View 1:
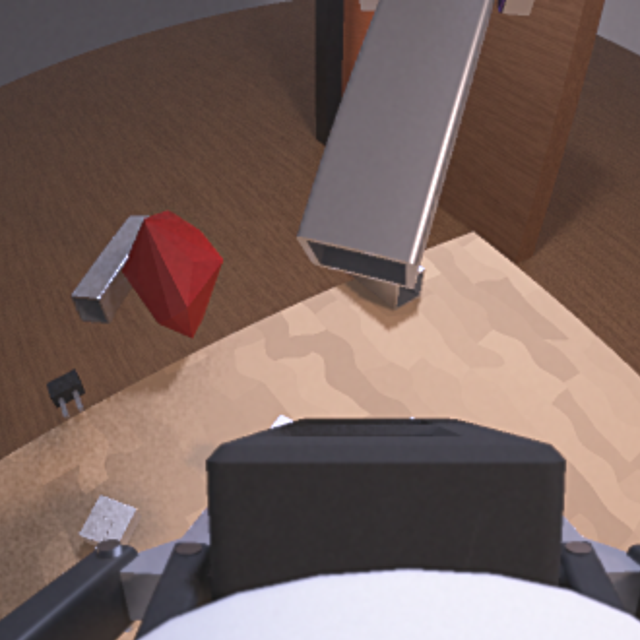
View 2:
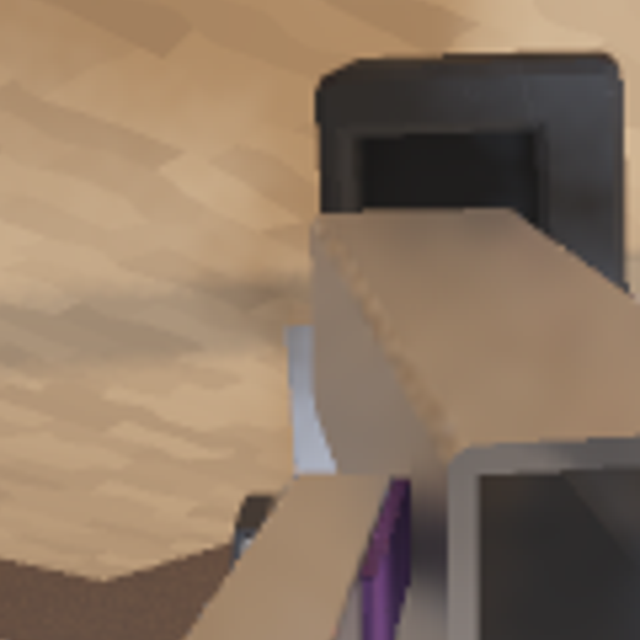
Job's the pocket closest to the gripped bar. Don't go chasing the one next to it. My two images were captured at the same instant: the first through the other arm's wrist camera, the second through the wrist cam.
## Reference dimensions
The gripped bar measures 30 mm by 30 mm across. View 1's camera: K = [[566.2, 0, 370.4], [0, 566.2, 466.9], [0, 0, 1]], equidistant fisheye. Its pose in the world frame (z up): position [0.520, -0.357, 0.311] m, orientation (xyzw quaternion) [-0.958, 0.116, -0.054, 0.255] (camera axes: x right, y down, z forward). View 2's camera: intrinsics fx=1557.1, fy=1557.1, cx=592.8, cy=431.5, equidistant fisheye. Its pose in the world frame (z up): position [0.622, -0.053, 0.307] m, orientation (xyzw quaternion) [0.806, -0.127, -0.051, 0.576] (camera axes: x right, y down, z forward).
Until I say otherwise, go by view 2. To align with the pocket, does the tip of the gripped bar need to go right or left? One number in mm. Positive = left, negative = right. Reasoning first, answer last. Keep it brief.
Tip at (415,313), pocket at (446,226)
Gap along the axis ≈ 41.6 mm
Pushed straight in, it lands at (442,256)
Its miss has a component of 4.1 px left
Scale that way ≈ 5.89 px/mm
Offset = 4.1 / 5.89 = 0.7 mm
=> -0.7
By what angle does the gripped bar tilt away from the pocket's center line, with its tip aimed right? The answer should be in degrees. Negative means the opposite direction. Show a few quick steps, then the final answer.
Tip at (415,313)
50 mm back along its center line: (485,410)
If it were straight, that would be at (367,417)
The difference has a component of 116.6 px right
At about 8.79 px/mm, that's 116.6 / 8.79 = 13.3 mm
Its back end leans asin(13.3 / 50) = 15° that way, so its tip points left
=> -15
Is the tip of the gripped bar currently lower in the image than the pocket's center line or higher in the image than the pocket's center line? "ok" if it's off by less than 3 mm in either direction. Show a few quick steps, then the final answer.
Tip at (415,313), pocket at (446,226)
Gap along the axis ≈ 41.6 mm
Pushed straight in, it lands at (442,256)
Its miss has a component of 30.0 px down in the image
Scale that way ≈ 5.81 px/mm
Offset = 30.0 / 5.81 = 5.2 mm
=> lower
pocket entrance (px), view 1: (362,421)
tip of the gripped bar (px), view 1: (359,264)
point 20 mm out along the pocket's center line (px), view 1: (362,347)
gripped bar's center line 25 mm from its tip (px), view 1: (384,179)
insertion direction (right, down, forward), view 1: [0.00, 0.99, 0.12]
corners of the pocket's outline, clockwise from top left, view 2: (349,138), (535,131), (541,313), (360,319)
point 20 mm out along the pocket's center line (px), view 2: (434,249)
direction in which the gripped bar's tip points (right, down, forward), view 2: [-0.27, -0.29, 0.92]
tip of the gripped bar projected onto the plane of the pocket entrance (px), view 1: (359,422)
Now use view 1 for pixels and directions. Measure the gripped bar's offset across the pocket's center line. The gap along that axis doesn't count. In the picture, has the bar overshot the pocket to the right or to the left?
It has overshot to the left.
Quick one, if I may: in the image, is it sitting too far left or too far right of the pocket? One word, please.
left
